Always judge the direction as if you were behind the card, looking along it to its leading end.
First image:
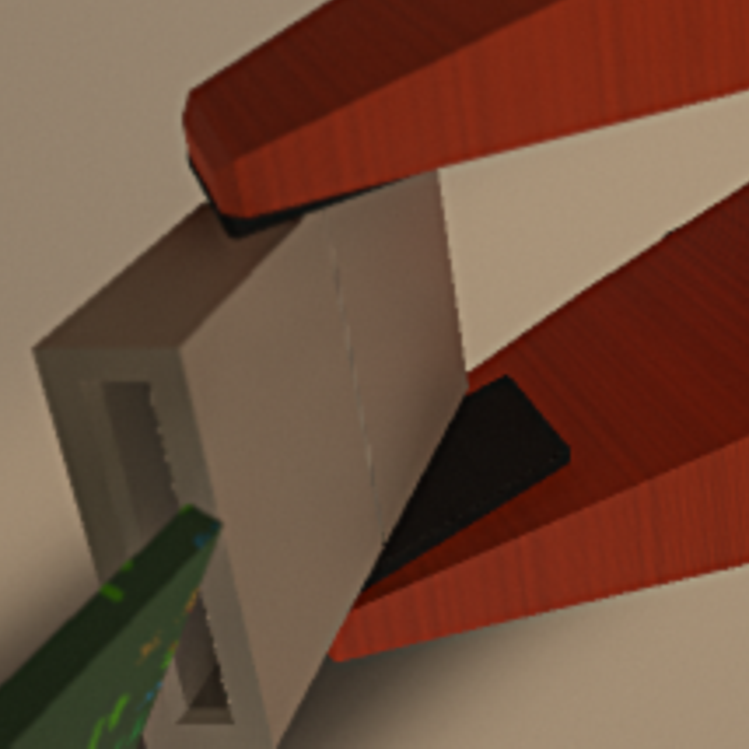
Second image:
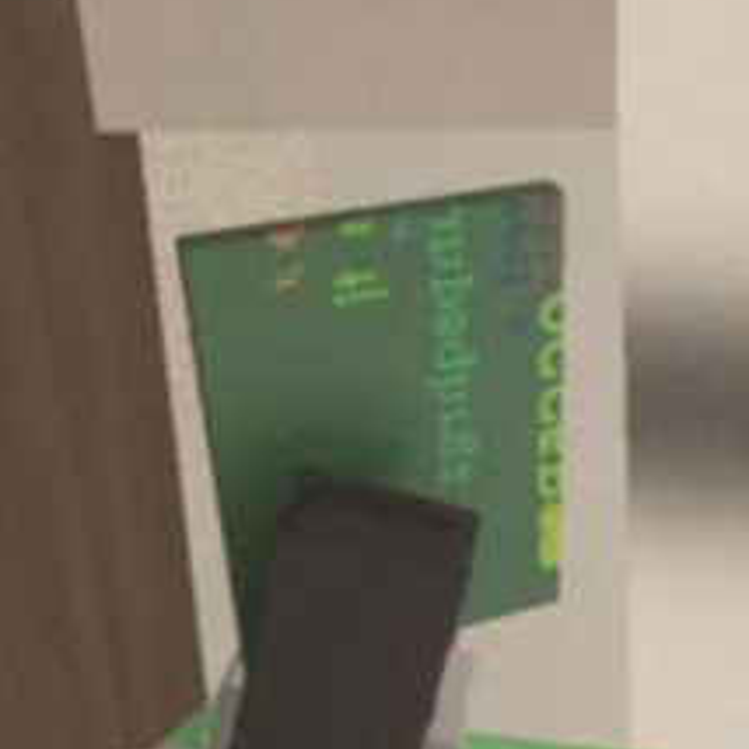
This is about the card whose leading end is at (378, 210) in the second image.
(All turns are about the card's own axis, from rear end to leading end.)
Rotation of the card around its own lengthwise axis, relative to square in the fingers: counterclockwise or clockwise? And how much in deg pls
clockwise, 27.6 deg
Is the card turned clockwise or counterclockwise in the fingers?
clockwise
